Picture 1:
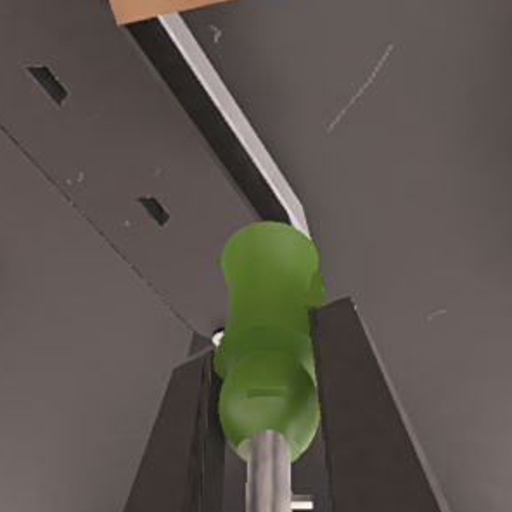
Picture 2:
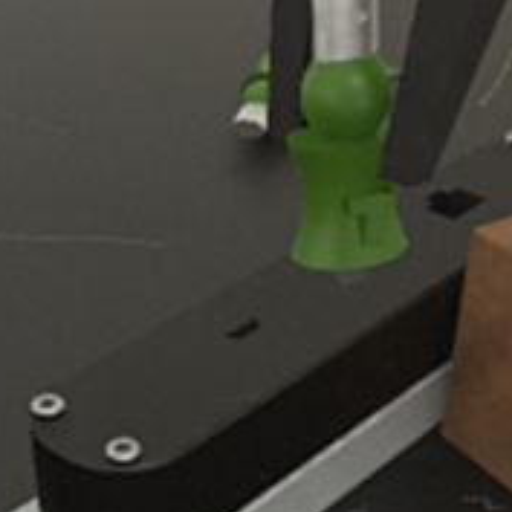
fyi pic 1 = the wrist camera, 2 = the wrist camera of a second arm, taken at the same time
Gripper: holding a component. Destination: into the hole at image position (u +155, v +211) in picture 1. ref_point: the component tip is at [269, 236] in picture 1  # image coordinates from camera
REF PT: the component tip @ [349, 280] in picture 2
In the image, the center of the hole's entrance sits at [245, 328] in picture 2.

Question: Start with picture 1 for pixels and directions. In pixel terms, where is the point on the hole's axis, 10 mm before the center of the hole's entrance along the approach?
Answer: [155, 251]
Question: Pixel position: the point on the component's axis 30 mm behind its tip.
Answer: [269, 428]
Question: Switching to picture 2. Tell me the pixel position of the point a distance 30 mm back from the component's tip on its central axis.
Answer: [346, 74]
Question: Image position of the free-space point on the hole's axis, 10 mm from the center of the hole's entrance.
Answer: [247, 275]
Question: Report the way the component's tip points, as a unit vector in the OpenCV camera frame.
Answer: [0.07, 0.82, 0.57]
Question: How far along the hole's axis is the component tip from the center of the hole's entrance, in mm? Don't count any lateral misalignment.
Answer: 17.2 mm
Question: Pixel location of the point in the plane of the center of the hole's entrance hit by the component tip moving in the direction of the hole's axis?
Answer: [340, 377]
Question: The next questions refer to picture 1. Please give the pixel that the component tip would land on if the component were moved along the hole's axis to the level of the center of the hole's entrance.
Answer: [257, 166]
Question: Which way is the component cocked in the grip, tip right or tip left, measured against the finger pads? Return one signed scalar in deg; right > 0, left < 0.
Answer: +8
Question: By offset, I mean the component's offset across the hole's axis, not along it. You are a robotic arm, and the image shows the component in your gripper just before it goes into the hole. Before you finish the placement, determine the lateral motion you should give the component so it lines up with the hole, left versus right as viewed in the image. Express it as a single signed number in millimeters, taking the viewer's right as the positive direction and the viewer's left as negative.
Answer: -18.5 mm
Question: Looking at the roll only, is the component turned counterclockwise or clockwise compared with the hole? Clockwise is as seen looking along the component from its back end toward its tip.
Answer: clockwise
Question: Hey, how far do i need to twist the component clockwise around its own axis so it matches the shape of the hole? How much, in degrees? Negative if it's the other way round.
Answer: -24
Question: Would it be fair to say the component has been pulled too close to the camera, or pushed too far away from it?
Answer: pulled
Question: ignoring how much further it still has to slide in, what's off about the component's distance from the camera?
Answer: it's too close
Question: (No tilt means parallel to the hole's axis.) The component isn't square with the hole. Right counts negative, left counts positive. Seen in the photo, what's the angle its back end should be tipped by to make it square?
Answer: -8°
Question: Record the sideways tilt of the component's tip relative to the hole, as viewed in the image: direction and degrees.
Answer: Right, 8°
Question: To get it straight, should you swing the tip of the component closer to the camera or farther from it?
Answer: farther
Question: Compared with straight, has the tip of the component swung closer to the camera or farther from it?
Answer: closer
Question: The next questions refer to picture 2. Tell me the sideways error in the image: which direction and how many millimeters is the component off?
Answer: Right, 15.8 mm
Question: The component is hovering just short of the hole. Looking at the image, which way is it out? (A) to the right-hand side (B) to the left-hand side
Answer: A
